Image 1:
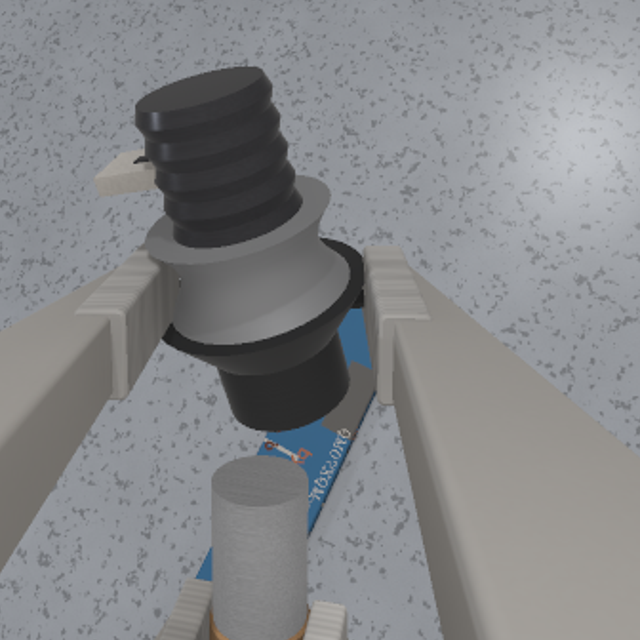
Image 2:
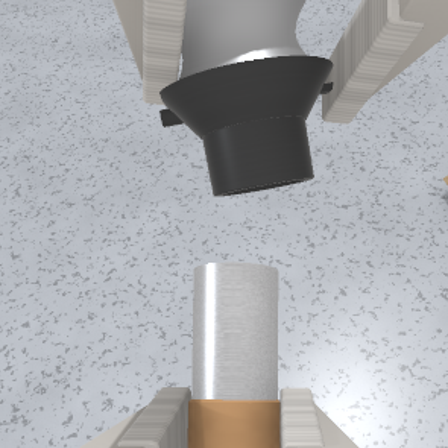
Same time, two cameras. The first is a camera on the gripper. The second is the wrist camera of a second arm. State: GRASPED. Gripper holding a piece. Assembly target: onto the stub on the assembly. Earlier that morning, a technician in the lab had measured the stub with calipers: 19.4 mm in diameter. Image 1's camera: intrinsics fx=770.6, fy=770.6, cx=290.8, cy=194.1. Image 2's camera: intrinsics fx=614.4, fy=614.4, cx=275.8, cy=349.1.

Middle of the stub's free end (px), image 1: (259, 479)
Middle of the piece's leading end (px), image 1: (290, 390)
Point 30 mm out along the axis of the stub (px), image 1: (259, 335)
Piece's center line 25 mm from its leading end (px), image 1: (256, 279)
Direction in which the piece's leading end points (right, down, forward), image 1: [0.24, 0.90, 0.37]
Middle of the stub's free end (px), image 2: (236, 271)
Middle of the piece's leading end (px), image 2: (263, 187)
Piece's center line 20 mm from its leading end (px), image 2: (248, 97)
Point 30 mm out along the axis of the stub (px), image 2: (237, 144)
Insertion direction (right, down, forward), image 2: [-0.01, 1.00, -0.07]
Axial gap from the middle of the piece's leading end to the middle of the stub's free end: 20 mm
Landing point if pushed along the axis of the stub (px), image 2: (263, 271)
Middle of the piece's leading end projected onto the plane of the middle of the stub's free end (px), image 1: (289, 484)

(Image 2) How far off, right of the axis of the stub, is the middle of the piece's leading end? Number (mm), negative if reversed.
6

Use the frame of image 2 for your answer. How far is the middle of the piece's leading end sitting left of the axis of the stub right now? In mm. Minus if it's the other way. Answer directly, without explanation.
-6

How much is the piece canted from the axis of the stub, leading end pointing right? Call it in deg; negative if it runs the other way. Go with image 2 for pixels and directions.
11

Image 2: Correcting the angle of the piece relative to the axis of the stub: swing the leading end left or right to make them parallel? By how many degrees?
11 degrees left

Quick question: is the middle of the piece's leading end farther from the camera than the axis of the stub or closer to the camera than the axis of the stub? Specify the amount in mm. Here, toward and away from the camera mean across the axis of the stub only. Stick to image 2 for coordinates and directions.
0 mm

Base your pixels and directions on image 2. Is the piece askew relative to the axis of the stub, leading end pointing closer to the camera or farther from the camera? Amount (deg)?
16 degrees farther

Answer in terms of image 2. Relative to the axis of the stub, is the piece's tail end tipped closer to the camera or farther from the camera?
Closer
